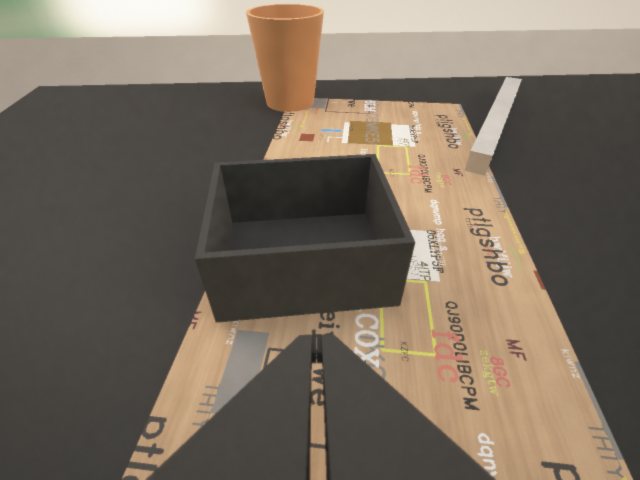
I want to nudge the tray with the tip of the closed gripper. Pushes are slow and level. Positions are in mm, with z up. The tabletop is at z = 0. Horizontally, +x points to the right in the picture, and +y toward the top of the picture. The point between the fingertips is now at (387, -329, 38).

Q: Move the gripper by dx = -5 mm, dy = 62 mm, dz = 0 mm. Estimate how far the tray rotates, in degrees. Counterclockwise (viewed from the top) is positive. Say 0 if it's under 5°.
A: 0

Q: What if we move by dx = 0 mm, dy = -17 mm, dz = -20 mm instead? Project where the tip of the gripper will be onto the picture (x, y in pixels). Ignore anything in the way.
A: (316, 398)

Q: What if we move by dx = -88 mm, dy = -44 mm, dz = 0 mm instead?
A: (60, 448)

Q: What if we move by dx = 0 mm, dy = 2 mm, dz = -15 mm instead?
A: (316, 353)

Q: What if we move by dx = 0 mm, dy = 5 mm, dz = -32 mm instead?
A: (317, 365)

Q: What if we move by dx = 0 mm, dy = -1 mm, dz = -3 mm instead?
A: (316, 344)

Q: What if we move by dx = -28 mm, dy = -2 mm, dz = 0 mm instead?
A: (252, 343)

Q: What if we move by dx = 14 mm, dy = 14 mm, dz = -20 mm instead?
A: (345, 336)

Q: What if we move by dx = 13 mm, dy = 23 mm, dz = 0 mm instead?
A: (344, 297)
